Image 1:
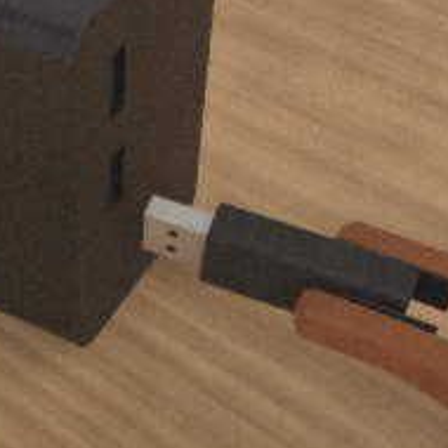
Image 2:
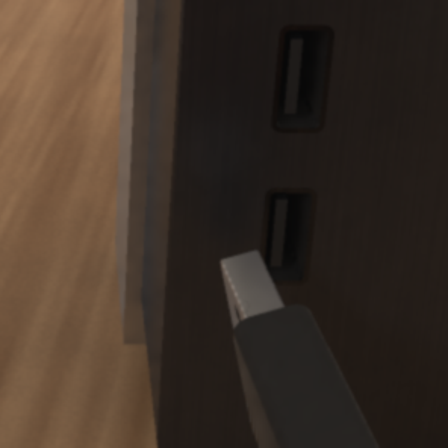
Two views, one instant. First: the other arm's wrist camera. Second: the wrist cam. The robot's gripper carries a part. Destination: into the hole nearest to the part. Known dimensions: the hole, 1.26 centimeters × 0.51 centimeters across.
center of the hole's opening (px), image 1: (116, 178)
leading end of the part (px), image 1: (146, 221)
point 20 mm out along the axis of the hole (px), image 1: (211, 214)
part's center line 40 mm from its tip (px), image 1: (357, 291)
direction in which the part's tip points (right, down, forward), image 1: [-0.93, -0.33, 0.13]
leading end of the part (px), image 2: (245, 292)
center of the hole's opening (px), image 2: (287, 237)
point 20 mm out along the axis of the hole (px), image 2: (320, 338)
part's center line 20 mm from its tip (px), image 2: (303, 424)
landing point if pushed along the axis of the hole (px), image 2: (234, 244)
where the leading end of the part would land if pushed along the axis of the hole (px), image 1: (99, 203)
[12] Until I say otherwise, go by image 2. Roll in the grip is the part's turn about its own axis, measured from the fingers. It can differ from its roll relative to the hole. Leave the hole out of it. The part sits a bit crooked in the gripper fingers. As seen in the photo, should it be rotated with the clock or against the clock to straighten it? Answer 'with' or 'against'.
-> with
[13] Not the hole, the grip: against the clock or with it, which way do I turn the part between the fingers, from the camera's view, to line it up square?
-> with
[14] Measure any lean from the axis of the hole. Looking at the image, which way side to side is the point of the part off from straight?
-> Left
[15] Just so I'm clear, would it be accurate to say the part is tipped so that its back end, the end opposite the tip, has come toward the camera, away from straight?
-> No
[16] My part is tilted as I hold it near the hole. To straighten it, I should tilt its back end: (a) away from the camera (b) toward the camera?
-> b
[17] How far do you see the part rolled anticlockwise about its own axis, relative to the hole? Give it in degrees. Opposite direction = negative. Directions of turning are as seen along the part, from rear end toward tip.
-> 14
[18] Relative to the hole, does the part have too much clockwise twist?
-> No.
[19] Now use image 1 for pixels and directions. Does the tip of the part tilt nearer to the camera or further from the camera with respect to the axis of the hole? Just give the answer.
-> nearer
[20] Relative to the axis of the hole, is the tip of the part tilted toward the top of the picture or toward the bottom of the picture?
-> down
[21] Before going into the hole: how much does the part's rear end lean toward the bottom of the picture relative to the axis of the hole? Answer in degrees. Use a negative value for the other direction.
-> -2
